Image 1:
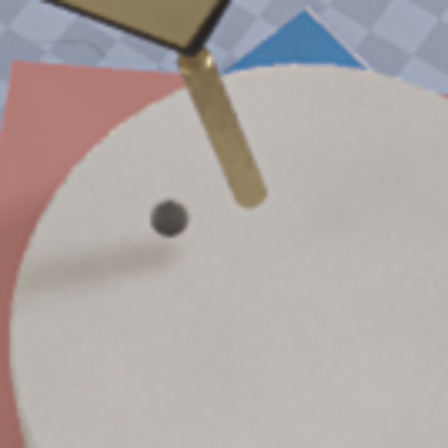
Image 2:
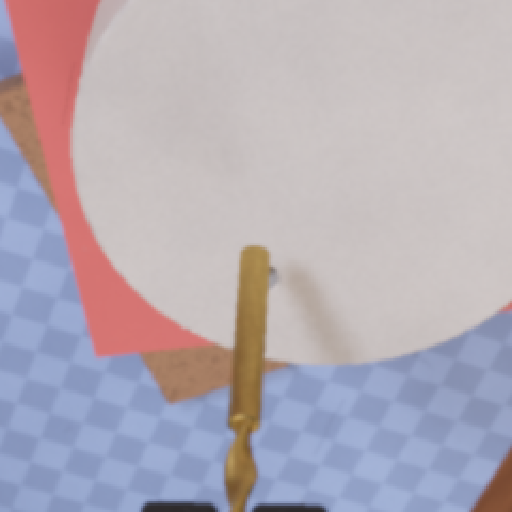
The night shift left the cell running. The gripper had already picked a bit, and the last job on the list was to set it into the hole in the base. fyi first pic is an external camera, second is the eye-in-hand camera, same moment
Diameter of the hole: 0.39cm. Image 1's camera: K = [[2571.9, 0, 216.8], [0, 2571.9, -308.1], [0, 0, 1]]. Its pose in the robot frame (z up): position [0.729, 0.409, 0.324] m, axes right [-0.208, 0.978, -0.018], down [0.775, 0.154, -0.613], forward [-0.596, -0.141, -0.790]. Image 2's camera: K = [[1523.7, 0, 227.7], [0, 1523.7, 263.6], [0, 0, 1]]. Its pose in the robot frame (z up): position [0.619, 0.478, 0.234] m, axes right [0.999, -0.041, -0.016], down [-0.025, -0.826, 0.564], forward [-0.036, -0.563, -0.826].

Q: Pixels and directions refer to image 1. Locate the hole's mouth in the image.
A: (169,217)
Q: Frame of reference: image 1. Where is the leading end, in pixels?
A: (251,195)
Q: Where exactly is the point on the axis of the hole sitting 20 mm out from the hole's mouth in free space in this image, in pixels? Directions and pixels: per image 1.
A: (162,121)
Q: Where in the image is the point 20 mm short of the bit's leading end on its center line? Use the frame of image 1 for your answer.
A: (202,79)
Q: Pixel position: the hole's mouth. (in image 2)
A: (262,278)
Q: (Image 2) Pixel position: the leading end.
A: (255,253)
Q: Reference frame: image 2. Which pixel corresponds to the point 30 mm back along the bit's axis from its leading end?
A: (240,482)
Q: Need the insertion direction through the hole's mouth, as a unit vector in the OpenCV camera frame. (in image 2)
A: [0.02, -0.56, 0.83]
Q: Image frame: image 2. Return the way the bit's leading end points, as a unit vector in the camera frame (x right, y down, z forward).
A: [0.06, -0.74, 0.67]
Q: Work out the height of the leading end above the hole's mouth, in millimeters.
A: 7.1 mm
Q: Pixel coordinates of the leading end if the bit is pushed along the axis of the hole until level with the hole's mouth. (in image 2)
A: (255,218)
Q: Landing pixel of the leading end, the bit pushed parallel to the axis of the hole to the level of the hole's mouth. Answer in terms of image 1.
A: (252,228)
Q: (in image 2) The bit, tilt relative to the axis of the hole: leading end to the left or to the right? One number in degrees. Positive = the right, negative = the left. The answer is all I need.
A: 3
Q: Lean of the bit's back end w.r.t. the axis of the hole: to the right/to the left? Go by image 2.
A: Left
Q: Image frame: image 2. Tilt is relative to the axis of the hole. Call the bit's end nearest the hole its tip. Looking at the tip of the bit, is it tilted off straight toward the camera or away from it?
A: Toward
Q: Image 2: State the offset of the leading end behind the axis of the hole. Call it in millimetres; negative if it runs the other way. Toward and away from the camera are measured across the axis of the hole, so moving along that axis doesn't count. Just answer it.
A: -8.4
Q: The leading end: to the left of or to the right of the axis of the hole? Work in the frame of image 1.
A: Right
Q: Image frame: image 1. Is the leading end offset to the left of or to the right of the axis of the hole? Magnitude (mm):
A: Right, 8.2 mm
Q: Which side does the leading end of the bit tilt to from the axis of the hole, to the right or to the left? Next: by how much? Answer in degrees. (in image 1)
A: Right, 12 degrees
